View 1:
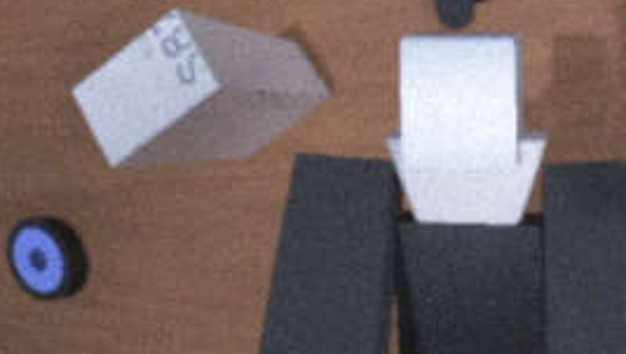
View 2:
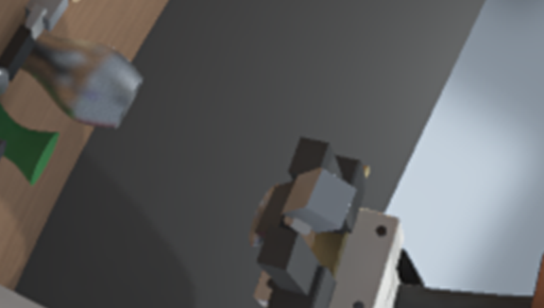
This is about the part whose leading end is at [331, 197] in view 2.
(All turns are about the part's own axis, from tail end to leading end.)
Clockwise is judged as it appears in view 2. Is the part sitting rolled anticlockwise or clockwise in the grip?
Clockwise
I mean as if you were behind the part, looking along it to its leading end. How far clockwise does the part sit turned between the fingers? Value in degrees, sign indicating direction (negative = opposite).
-4
